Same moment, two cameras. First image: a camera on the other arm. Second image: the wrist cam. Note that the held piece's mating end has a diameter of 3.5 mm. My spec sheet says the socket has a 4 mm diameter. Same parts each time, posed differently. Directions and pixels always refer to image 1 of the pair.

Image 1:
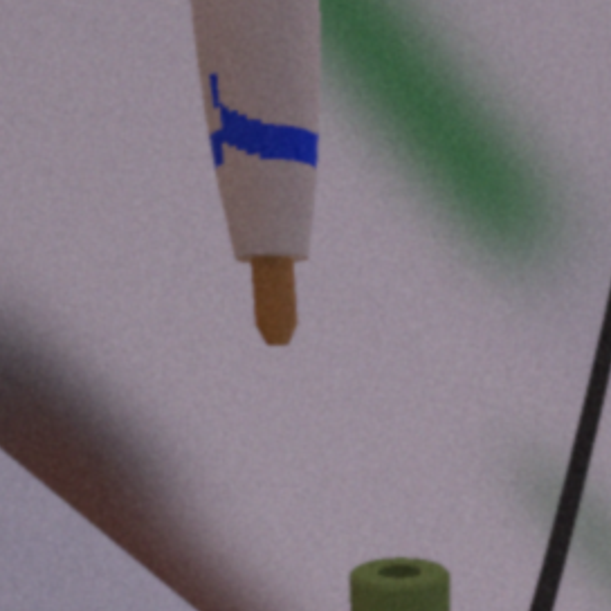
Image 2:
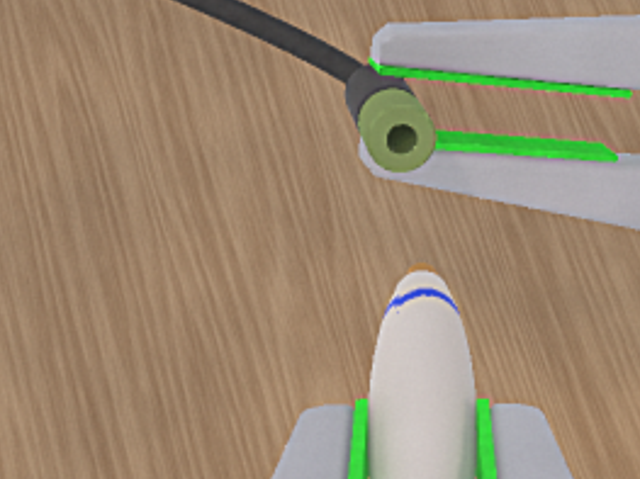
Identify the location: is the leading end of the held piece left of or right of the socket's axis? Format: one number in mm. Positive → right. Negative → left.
-10
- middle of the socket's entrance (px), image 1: (399,570)
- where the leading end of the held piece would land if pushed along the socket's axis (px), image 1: (289,573)

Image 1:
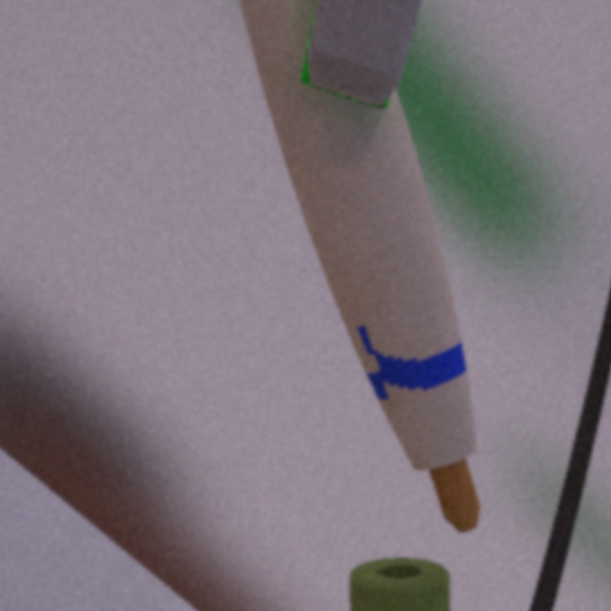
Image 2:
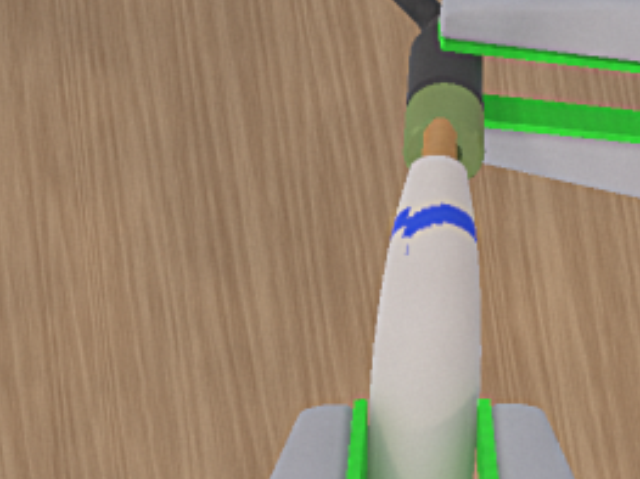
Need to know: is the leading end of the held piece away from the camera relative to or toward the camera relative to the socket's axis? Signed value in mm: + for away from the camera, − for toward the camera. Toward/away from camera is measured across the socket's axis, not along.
1
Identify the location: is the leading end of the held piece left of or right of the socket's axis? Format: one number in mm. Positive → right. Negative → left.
6
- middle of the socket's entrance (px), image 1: (399,570)
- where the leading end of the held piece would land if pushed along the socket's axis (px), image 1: (467,566)

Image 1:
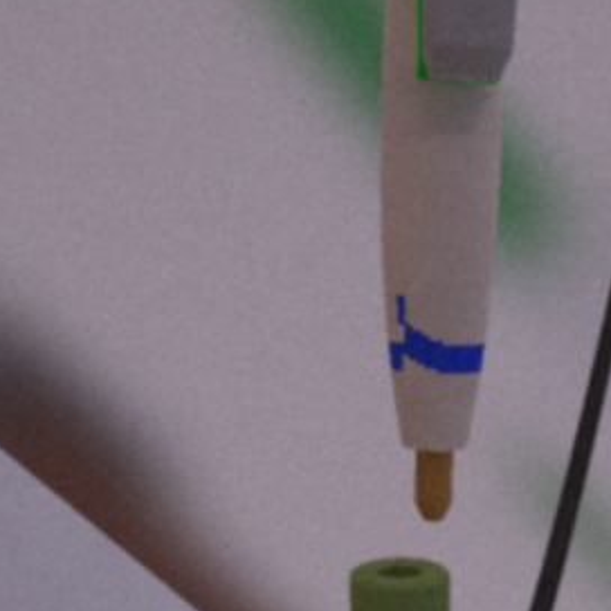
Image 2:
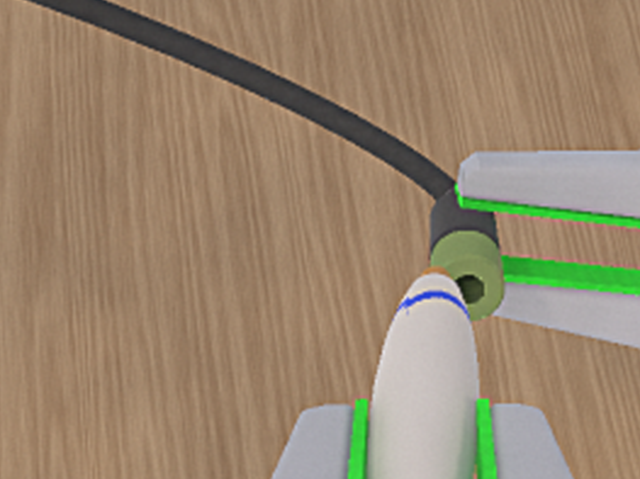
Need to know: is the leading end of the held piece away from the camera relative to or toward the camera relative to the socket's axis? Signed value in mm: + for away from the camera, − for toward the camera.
4
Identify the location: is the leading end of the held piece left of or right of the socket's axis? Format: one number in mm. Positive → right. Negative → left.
3
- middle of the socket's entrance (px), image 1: (399,570)
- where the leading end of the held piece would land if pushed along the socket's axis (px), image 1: (433,556)

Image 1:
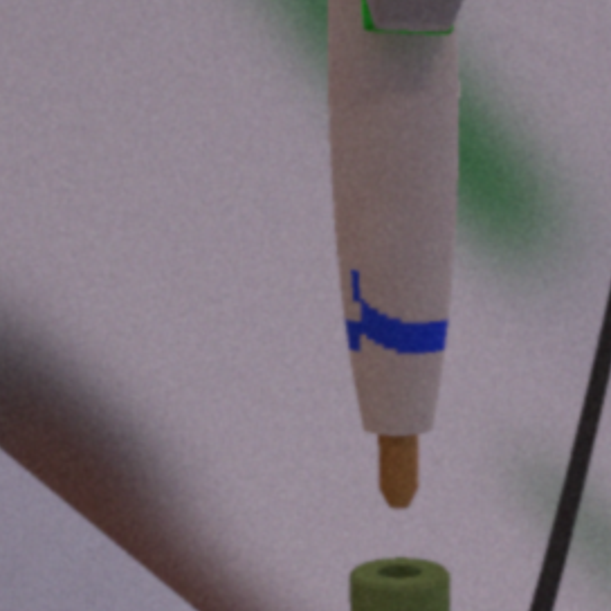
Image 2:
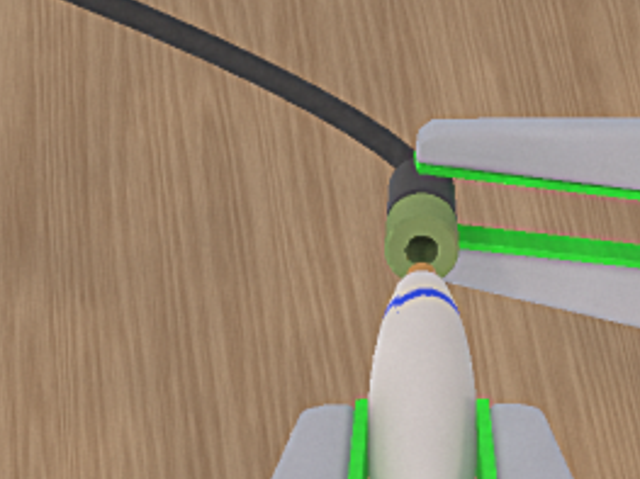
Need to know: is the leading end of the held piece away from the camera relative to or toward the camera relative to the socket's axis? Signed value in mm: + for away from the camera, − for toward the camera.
0
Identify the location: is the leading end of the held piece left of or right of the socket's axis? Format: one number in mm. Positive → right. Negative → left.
0
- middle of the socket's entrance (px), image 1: (399,570)
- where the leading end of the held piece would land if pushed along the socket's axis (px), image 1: (399,570)
